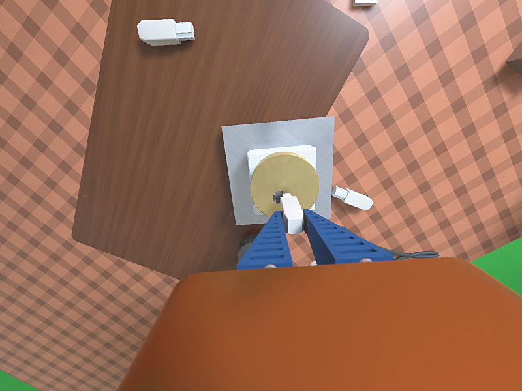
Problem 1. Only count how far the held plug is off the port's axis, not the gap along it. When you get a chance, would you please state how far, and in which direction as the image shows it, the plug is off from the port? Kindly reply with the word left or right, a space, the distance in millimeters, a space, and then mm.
right 6 mm
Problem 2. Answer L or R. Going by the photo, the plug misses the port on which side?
R
